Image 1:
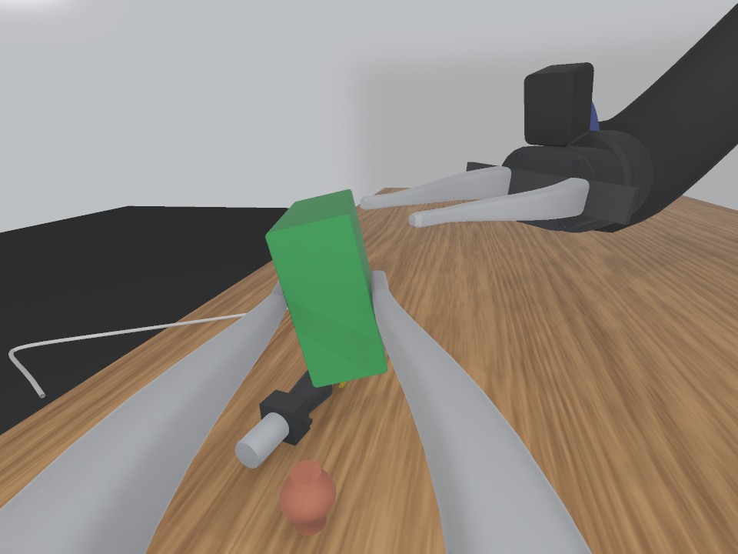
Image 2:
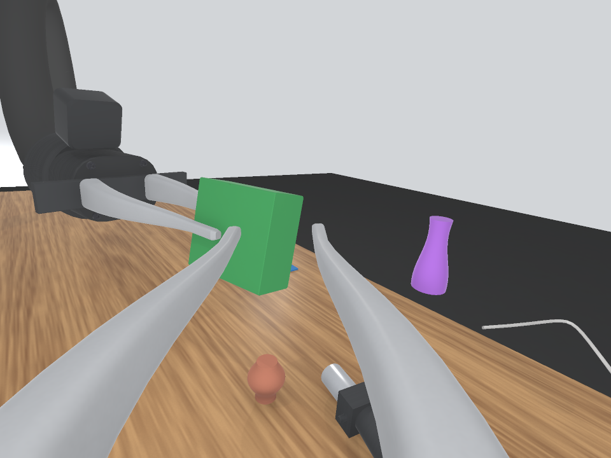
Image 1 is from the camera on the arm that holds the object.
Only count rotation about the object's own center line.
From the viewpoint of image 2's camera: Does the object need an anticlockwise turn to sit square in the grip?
Yes
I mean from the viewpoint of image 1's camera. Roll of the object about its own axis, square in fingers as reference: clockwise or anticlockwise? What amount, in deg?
Anticlockwise, 11.3°
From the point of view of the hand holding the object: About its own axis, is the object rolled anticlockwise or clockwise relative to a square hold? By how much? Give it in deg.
Anticlockwise, 11.3°
